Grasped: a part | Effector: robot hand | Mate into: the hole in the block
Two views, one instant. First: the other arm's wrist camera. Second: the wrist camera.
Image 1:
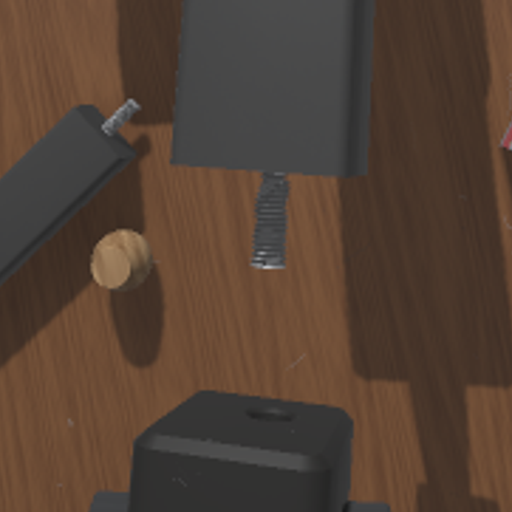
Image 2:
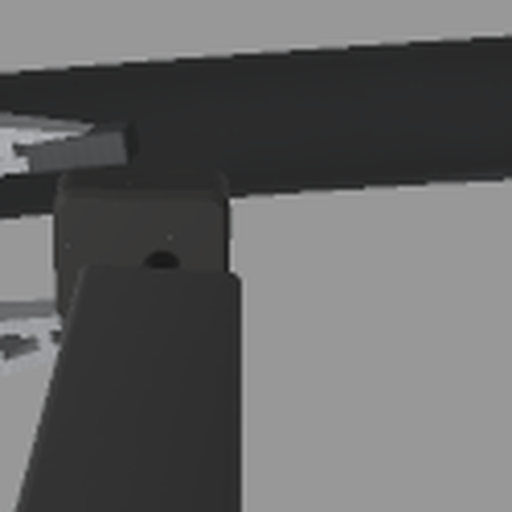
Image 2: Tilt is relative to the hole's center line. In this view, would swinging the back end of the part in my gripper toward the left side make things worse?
Yes
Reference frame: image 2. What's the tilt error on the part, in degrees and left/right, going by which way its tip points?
3° right
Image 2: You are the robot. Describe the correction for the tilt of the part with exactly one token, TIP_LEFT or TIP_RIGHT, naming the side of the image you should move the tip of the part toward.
TIP_LEFT
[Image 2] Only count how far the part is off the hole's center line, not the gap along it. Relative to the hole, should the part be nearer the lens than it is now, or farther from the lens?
Farther
